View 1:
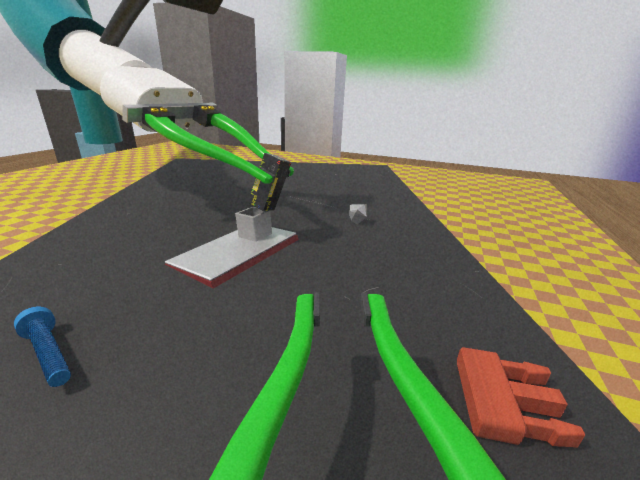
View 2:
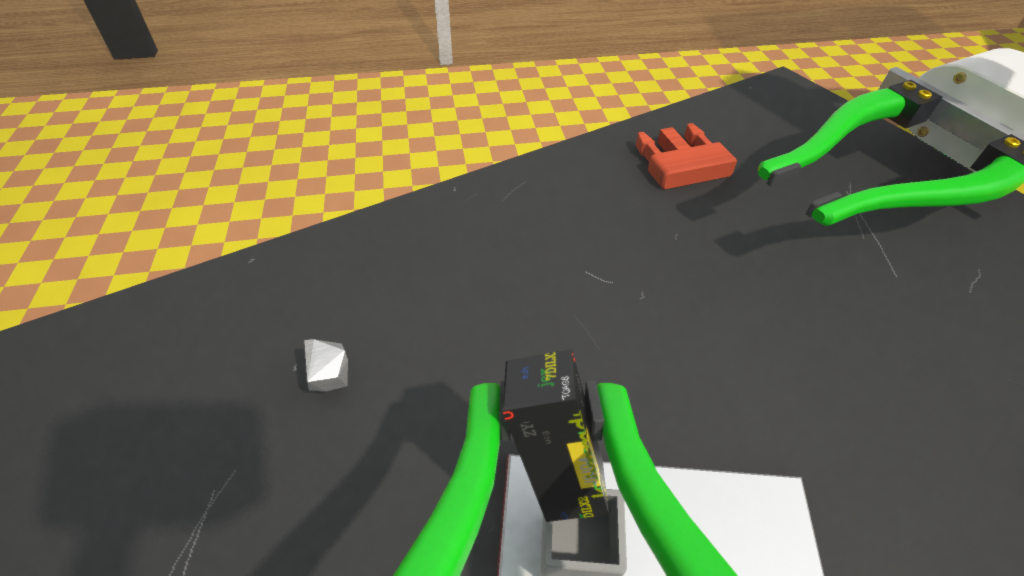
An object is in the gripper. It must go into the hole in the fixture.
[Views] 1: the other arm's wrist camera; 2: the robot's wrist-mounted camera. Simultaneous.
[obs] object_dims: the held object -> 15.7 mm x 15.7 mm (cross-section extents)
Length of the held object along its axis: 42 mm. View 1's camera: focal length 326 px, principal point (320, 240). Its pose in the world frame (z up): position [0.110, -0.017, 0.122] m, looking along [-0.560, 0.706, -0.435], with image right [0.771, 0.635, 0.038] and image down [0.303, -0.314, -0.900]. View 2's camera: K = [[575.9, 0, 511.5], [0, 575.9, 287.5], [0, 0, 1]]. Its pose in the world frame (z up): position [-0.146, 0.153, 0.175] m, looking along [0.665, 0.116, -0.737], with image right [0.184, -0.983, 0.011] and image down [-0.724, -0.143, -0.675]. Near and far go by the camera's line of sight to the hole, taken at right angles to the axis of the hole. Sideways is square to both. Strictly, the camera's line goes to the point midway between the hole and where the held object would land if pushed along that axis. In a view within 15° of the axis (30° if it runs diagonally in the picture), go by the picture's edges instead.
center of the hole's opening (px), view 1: (252, 211)
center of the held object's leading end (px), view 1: (261, 206)
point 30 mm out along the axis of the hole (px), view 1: (248, 174)
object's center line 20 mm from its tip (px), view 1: (269, 183)
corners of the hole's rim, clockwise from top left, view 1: (237, 213), (252, 207), (267, 210), (253, 216)
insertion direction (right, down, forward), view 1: [0.03, 0.92, 0.40]
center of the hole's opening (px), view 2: (585, 526)
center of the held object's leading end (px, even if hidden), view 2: (576, 492)
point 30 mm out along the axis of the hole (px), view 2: (600, 486)
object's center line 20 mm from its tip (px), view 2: (559, 441)
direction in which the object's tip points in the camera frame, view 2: [0.26, 0.80, 0.54]
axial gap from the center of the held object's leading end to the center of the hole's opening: 0.4 cm
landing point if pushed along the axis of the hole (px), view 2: (574, 497)
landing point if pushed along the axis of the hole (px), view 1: (261, 212)

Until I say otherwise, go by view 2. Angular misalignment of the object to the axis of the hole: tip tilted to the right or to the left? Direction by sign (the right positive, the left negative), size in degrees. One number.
21

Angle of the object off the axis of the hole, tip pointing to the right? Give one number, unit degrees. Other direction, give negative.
21

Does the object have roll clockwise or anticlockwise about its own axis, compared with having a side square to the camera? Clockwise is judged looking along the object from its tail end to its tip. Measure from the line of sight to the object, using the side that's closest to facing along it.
clockwise

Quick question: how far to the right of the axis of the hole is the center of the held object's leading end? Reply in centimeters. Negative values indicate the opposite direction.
-0.5

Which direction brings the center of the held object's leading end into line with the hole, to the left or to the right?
right

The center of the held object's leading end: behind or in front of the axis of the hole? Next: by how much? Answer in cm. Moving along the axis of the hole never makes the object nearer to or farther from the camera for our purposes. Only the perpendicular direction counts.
0.6 cm behind

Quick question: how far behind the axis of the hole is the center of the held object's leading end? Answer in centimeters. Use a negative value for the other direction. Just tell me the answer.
0.6

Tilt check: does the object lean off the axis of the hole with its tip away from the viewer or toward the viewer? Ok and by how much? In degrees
11° toward

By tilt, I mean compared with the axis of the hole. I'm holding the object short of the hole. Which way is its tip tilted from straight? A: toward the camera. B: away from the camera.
A

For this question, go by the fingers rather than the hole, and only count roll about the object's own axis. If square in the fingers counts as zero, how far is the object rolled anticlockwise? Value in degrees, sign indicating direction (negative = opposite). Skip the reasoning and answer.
-2

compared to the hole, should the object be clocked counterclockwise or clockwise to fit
clockwise

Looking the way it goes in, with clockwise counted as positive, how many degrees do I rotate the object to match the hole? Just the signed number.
+5
